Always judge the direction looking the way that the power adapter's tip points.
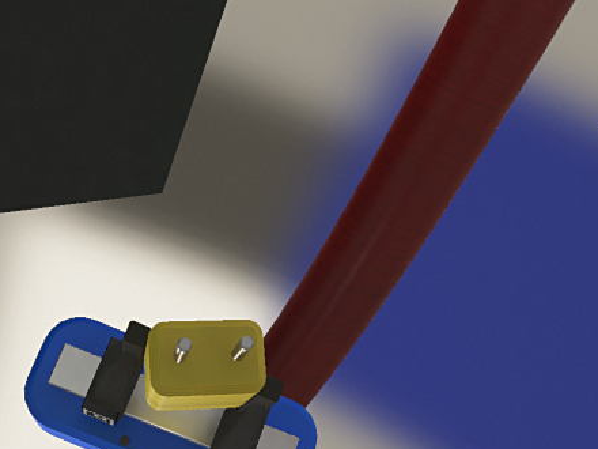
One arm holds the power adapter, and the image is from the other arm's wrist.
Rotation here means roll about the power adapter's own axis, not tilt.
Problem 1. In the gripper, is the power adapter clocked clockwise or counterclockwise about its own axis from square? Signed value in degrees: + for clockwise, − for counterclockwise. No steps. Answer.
25
